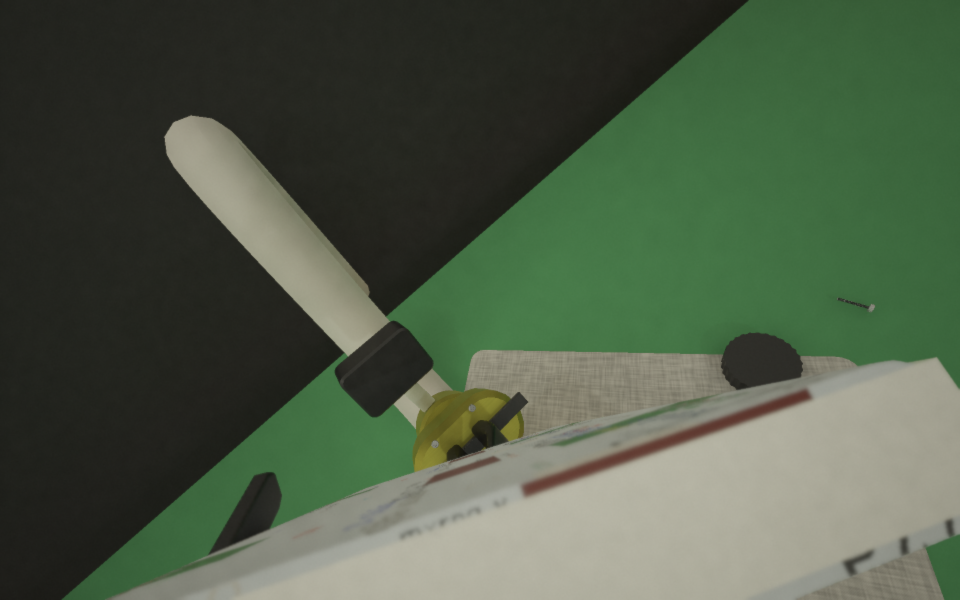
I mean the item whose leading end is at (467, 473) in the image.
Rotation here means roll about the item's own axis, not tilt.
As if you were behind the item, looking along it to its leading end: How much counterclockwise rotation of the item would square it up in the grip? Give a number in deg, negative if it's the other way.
-16.9

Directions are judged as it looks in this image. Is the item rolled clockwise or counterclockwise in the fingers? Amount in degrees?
16.9 deg counterclockwise
